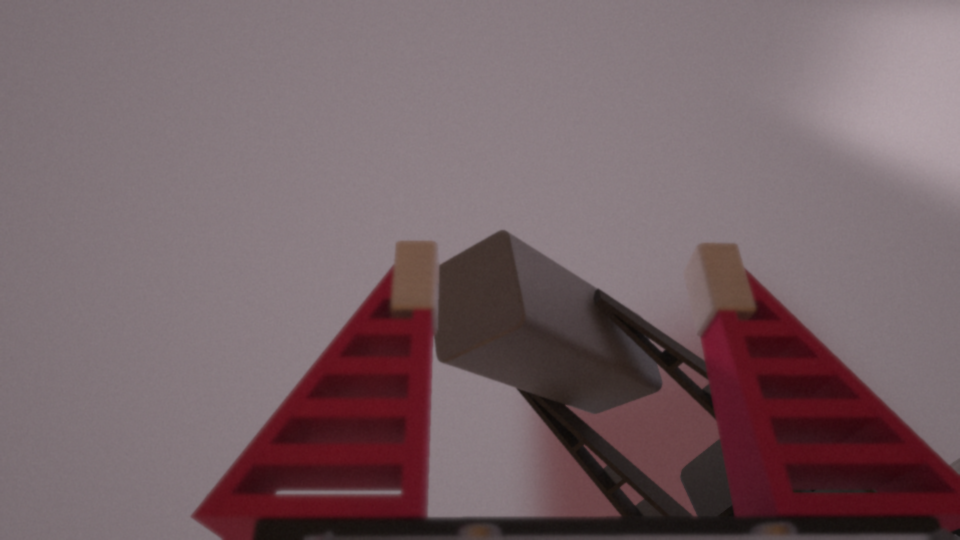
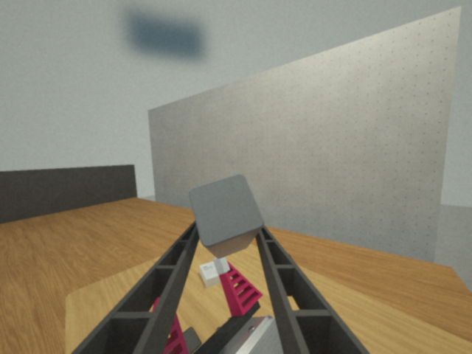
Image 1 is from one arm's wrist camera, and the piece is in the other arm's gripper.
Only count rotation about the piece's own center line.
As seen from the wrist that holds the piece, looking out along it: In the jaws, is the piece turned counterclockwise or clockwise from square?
Counterclockwise
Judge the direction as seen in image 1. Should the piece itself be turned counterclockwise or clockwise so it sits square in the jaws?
Counterclockwise
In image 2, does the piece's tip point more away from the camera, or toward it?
Away
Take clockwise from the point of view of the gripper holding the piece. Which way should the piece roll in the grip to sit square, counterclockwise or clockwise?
Clockwise
